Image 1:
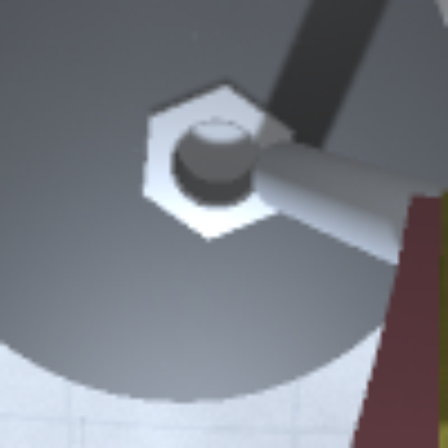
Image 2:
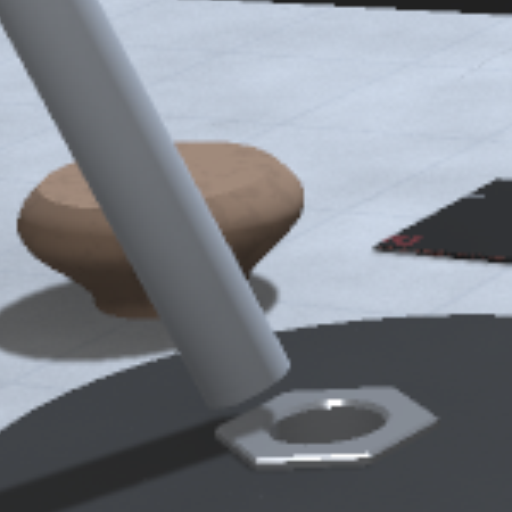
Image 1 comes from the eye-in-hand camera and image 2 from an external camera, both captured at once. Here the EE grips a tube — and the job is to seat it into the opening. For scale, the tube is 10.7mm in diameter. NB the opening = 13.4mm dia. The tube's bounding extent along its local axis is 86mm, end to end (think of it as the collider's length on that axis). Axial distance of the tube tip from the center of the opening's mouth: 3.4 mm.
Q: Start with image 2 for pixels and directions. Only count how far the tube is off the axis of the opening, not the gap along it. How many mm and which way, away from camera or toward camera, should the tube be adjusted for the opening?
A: 6 mm toward the camera.
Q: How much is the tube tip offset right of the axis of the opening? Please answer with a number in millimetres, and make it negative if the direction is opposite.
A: -8
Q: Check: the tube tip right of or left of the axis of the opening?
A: Left
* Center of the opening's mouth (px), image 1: (217, 164)
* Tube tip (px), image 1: (285, 175)
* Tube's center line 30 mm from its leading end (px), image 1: (364, 205)
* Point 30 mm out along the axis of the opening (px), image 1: (214, 237)
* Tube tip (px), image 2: (248, 383)
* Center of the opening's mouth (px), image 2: (326, 421)
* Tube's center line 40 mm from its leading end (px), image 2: (84, 77)
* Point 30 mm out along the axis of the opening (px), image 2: (297, 166)
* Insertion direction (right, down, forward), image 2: [0.09, 0.92, 0.38]
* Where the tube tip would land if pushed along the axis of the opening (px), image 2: (251, 411)
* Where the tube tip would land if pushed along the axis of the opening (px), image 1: (284, 168)
